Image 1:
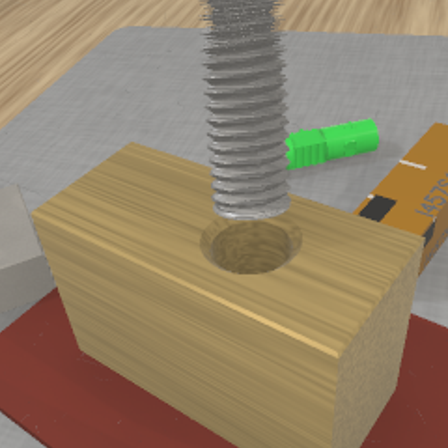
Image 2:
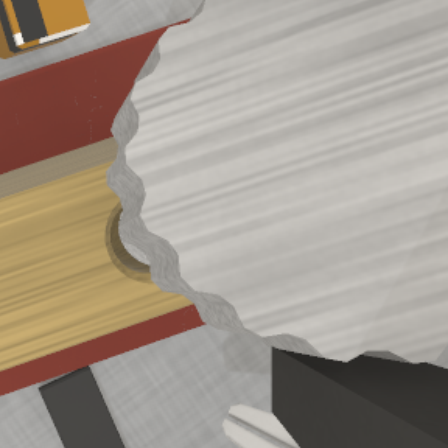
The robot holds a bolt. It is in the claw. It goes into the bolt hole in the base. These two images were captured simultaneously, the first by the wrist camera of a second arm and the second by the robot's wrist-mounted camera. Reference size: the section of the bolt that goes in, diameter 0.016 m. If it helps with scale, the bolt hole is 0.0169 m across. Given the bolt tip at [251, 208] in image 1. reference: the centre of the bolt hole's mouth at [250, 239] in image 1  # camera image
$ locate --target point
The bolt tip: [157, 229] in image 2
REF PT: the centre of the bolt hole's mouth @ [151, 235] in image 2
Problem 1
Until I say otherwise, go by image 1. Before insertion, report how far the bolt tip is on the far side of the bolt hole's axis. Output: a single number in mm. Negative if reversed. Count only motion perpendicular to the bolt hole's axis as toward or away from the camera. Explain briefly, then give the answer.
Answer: Image 1: tip at [251, 208], bolt hole at [250, 239]
Image 2: tip at [157, 229], bolt hole at [151, 235]
Let g be the gap along the axis, d the offset away from image 1's camera, and s the offset to the right in image 1
s ≈ 0.5 mm
In image 1 it looks 6.2 mm out along the axis: 0.77 g + 0.64 d = 6.2
In image 2 it looks 0.7 mm out along the axis: 0.45 g - 0.82 d + 0.35 s = 0.7
Solving: g = 5.9 mm, d = 2.6 mm
Final answer: +2.6
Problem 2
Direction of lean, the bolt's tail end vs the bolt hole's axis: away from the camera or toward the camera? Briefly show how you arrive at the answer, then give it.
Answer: If it were straight, the bolt would be seen about 53° from end-on
It's seen about 72° from end-on
Its tail end leans 72 - 53 = 19° away from the camera, so its tip points toward the camera
Final answer: Away
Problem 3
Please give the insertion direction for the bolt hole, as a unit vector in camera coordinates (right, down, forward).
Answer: [0.12, 0.74, 0.66]
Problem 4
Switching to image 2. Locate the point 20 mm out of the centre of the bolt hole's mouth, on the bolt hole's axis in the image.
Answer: [203, 247]
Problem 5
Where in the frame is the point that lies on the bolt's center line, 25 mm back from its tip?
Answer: [188, 216]
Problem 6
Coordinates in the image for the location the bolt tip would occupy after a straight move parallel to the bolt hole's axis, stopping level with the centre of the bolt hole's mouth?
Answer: [143, 227]
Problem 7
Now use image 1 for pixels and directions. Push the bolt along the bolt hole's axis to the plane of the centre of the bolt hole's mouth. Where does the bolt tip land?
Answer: [252, 231]
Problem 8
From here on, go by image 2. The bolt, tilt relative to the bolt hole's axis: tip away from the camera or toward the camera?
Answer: Away
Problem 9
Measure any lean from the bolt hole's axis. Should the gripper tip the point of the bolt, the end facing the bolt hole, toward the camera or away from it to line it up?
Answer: Toward the camera
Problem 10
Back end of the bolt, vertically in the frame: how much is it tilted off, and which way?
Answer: 8°, up
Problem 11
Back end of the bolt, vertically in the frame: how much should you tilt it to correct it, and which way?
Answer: 8°, down
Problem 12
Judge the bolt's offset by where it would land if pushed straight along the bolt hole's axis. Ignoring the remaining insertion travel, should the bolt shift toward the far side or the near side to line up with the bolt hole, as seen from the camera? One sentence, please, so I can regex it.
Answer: It should shift toward the far side.
